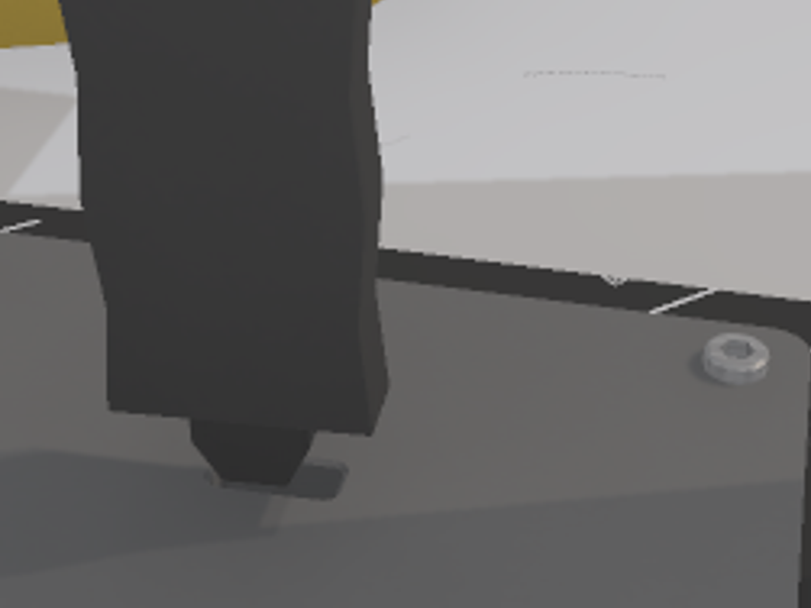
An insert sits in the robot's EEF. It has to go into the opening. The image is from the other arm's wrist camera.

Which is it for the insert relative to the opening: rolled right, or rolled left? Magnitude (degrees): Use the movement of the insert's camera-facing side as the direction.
Right, 1°
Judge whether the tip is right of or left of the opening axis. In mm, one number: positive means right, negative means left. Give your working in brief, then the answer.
Tip at x=257, y=475, opening at x=276, y=473
Gap along the axis ≈ 0.2 mm
Pushed straight in, it lands at x=257, y=478
Its miss has a component of 19.8 px left
Scale that way ≈ 15.66 px/mm
Offset = 19.8 / 15.66 = 1.3 mm
Final answer: -1.3
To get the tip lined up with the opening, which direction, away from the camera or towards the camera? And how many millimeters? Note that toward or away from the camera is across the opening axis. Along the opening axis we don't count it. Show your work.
Tip at x=257, y=475, opening at x=276, y=473
Gap along the axis ≈ 0.2 mm
Pushed straight in, it lands at x=257, y=478
Its miss has a component of 4.1 px towards the camera
Scale that way ≈ 9.61 px/mm
Offset = 4.1 / 9.61 = 0.4 mm
Final answer: Away, 0.4 mm
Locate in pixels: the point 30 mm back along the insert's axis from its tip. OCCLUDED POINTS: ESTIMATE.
x=223, y=52
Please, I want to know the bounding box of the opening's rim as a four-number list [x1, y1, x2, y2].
[206, 448, 345, 498]
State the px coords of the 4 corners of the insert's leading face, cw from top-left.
x=227, y=465, x=293, y=471, x=287, y=486, x=220, y=480
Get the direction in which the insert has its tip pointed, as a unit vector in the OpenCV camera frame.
[-0.05, 0.83, 0.55]
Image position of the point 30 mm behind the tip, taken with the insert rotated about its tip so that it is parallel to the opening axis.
x=237, y=55
